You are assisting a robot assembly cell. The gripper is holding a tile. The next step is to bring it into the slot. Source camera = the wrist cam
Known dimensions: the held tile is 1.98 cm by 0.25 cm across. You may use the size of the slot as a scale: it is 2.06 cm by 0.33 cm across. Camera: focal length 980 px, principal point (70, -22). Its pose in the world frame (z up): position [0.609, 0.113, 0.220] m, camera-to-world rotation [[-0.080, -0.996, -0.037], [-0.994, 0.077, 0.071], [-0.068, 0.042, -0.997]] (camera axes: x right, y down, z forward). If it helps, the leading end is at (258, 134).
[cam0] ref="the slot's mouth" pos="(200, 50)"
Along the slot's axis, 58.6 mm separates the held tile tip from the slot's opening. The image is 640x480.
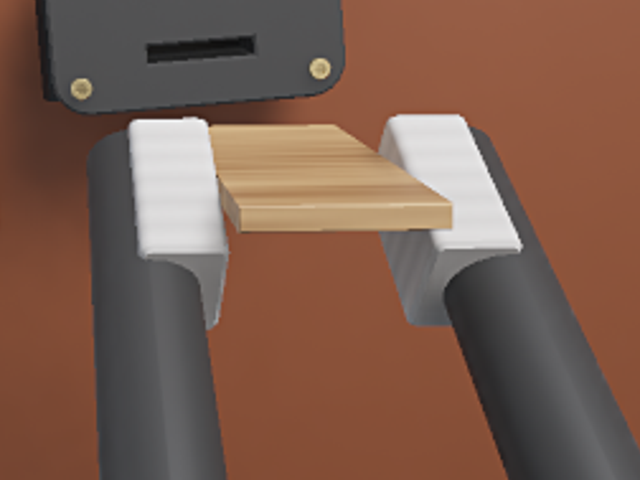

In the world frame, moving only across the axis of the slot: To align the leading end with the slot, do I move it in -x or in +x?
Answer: +x

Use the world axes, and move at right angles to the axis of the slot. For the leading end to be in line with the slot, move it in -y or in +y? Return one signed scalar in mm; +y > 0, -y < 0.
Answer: -1

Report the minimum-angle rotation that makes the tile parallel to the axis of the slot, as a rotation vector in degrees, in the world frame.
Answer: [0, 0, 0]

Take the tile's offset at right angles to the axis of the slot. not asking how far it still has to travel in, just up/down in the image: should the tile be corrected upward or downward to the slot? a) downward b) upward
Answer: b

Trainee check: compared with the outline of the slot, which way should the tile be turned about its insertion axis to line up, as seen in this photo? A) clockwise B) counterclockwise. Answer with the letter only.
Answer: B

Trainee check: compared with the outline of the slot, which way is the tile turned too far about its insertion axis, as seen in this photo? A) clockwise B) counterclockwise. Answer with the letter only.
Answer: A
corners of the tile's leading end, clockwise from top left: (183, 126), (333, 124), (333, 143), (183, 145)
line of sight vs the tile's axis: 16°
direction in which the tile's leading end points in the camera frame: [-0.01, -0.04, 1.00]
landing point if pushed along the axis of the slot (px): (195, 75)
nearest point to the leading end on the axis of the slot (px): (266, 99)
